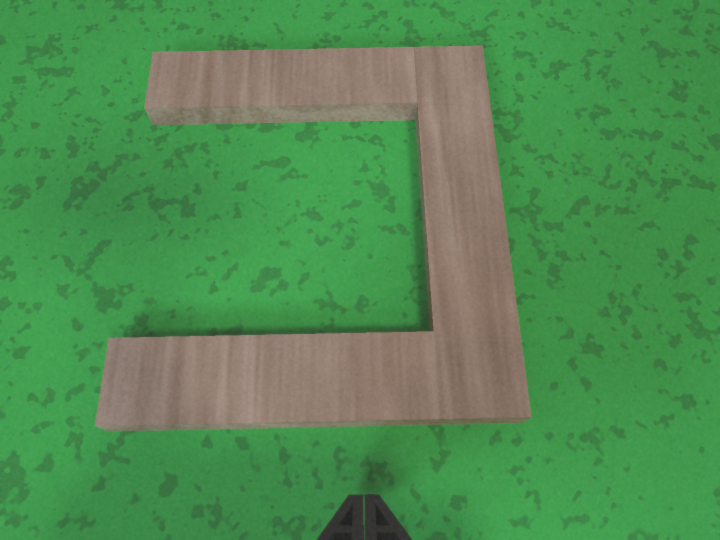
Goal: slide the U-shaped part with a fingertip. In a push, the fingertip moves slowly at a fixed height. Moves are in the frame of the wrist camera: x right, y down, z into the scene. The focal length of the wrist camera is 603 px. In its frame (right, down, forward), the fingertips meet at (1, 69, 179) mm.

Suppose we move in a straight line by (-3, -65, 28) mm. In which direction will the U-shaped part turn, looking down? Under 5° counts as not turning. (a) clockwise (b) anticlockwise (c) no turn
c

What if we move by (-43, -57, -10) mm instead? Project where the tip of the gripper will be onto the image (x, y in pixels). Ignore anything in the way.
(208, 312)

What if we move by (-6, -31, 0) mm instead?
(342, 397)
